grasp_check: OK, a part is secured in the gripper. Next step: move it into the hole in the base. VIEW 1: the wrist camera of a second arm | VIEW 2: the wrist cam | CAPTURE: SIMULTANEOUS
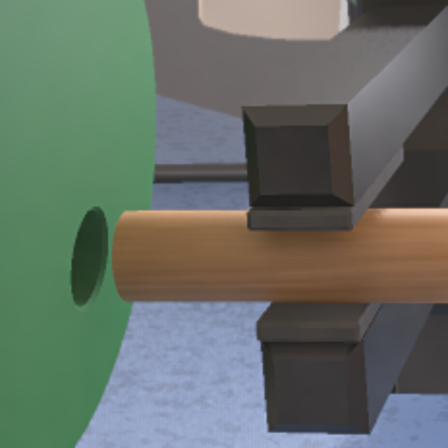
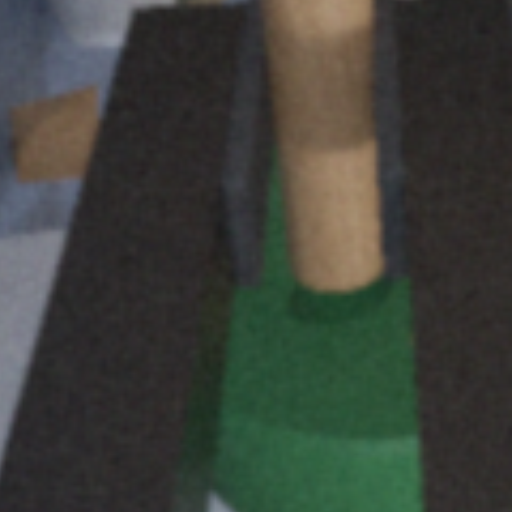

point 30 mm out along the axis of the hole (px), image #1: [354, 290]

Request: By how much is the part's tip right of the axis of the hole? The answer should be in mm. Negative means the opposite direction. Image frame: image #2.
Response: 0.5
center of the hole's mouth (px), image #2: [339, 285]
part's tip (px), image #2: [338, 257]
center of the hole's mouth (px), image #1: [90, 258]
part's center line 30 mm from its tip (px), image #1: [394, 255]
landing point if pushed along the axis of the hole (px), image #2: [345, 288]
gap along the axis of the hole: 4.2 mm
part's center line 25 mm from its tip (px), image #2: [320, 50]
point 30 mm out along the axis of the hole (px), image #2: [280, 44]
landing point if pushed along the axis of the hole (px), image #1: [92, 251]
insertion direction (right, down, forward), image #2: [0.13, 0.84, 0.52]

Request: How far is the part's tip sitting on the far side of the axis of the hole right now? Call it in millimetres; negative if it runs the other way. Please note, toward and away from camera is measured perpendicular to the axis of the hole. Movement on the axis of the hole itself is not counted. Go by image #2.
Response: -0.7

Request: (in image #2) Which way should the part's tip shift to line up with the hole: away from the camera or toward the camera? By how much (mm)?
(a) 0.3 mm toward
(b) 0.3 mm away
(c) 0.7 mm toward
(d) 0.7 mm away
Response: d
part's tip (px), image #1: [128, 256]
